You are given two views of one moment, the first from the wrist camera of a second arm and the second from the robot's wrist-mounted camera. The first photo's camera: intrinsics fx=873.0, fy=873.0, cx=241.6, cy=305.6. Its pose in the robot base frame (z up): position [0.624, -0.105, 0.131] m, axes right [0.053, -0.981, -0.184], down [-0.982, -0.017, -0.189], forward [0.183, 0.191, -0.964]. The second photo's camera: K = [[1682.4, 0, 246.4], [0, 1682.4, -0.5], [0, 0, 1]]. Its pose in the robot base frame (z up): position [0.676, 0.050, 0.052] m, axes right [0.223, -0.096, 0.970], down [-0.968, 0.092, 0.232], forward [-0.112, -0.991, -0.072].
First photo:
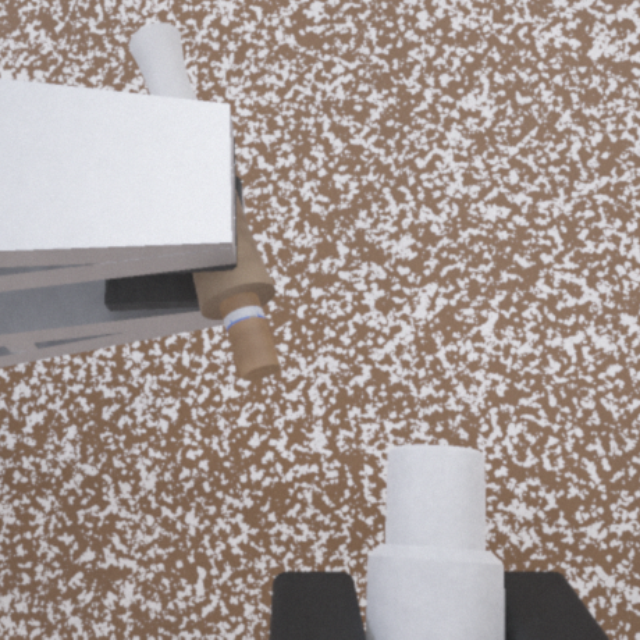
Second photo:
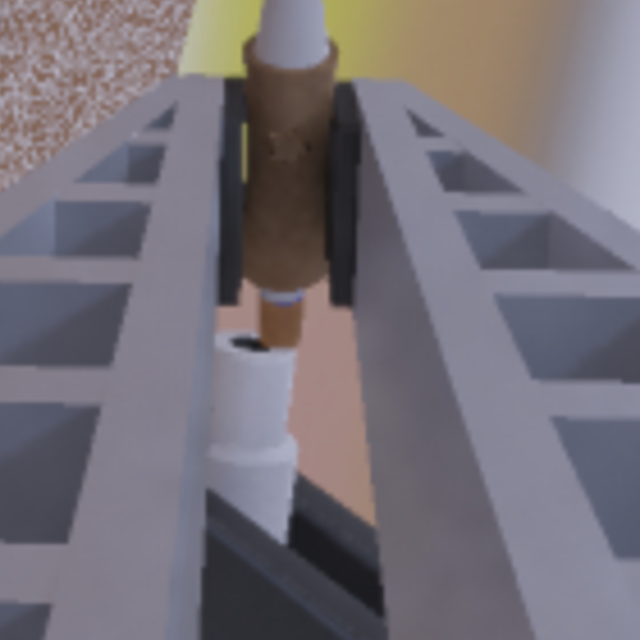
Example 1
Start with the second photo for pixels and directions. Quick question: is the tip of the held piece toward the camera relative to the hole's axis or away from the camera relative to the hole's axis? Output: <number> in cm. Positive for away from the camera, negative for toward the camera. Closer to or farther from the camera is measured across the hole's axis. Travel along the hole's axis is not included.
-1.62
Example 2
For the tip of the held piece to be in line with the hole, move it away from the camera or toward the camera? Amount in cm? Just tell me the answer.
Away, 1.62 cm
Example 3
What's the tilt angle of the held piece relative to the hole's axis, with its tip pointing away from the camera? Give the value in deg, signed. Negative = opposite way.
+21.4
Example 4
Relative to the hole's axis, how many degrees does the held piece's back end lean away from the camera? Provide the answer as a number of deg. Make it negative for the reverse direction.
-21.4
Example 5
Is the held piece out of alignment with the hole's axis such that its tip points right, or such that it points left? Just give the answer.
Right
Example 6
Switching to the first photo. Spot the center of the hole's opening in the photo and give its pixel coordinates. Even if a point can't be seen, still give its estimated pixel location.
(435, 450)
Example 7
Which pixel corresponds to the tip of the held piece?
(261, 373)
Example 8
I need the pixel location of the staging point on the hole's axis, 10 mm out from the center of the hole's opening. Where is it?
(436, 344)
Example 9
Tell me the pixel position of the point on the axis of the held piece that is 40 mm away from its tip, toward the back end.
(156, 46)
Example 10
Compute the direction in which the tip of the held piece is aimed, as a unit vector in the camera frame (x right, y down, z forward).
[0.28, 0.88, -0.38]
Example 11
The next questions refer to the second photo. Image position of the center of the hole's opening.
(251, 344)
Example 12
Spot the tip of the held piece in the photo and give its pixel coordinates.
(279, 337)
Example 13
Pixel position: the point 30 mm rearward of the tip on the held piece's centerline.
(291, 28)
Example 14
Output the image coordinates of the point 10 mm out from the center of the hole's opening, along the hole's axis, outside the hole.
(265, 242)
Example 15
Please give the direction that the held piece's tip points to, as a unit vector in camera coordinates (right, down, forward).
[-0.02, 0.89, 0.45]
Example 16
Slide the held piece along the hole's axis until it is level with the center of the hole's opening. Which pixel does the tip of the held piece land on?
(270, 404)
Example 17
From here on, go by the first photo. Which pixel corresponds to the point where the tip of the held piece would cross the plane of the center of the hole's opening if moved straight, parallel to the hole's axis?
(257, 437)
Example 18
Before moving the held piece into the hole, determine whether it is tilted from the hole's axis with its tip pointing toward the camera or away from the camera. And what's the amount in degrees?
Toward, 5.7 degrees
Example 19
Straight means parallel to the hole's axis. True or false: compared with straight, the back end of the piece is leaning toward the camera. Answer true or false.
false
